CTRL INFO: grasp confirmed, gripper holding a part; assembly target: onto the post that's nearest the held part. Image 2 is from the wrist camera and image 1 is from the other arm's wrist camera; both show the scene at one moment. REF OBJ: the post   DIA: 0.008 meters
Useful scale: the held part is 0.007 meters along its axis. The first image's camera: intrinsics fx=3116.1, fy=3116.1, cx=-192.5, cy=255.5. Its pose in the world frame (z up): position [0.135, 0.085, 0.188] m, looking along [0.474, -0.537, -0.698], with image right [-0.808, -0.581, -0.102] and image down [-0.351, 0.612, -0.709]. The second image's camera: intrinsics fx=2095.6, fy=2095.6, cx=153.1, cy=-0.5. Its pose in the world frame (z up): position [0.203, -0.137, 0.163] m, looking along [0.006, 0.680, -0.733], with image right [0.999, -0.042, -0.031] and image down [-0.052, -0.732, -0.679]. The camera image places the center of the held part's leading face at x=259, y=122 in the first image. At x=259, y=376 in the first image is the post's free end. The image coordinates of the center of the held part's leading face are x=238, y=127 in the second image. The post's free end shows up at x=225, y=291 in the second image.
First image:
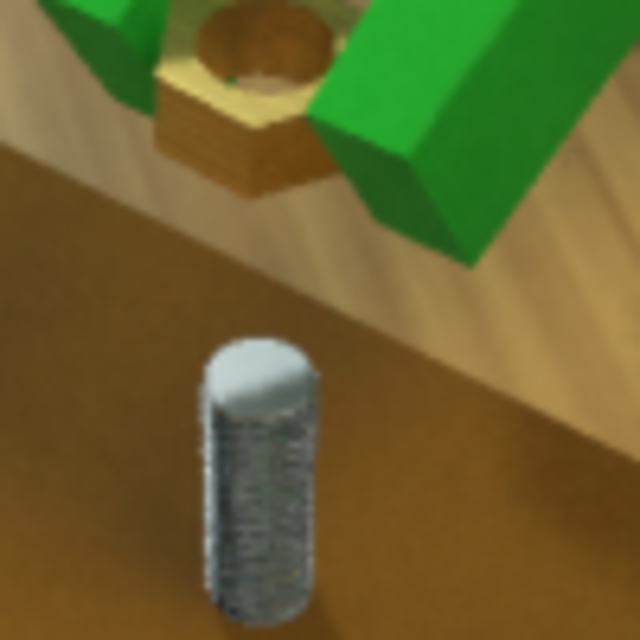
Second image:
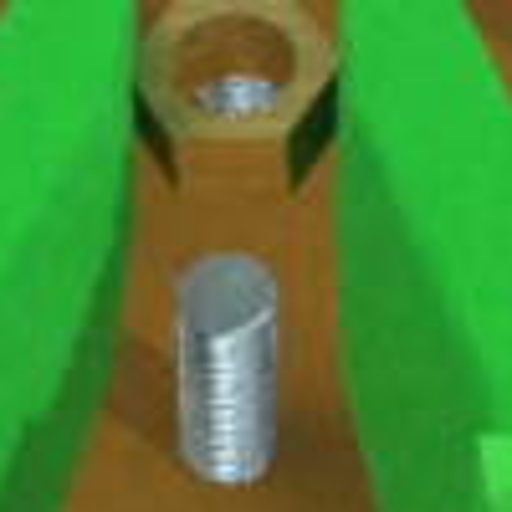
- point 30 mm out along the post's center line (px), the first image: x=258, y=48
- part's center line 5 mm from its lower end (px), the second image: x=233, y=80
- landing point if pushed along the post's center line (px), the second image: x=238, y=308
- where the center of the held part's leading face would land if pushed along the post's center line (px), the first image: x=260, y=356
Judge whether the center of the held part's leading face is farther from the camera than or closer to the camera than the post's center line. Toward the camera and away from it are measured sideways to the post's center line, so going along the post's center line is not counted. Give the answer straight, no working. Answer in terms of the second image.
closer
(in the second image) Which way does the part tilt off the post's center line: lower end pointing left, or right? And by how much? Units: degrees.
right, 3.9 deg
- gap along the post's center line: 22.0 mm
